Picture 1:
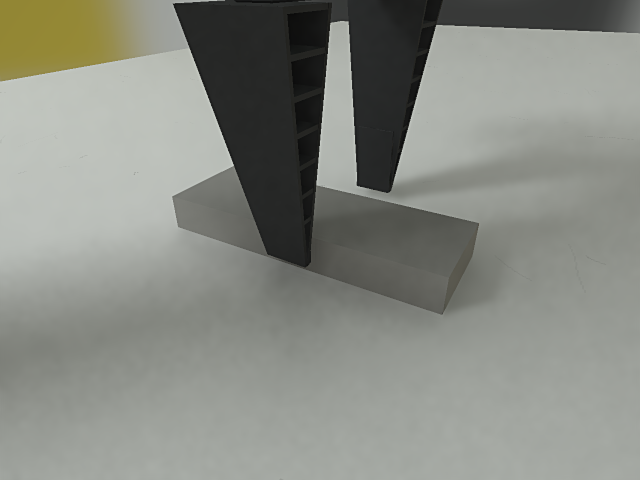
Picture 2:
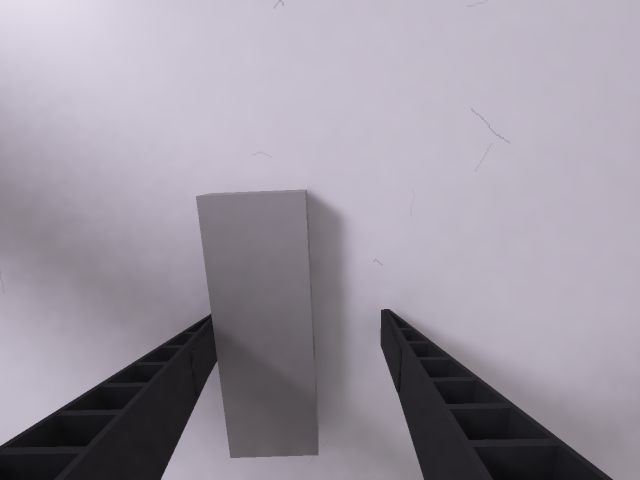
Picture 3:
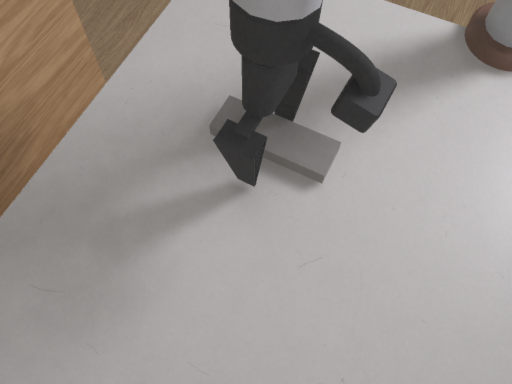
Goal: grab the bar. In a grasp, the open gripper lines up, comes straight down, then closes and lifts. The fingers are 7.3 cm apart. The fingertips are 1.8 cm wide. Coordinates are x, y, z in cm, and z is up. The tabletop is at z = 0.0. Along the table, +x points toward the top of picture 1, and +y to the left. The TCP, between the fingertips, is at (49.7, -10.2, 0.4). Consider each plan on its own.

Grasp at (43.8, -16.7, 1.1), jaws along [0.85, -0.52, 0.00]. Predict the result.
The fingers miss it, and close on air.

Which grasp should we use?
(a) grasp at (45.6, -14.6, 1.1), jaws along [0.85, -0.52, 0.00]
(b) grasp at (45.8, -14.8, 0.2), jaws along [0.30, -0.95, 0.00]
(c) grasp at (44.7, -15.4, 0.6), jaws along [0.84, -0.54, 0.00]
(a)

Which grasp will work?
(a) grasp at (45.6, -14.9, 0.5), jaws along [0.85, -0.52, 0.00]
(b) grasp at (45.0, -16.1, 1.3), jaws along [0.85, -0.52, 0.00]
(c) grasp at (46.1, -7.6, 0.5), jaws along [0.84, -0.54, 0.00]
(a)

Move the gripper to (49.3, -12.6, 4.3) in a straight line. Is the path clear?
No.
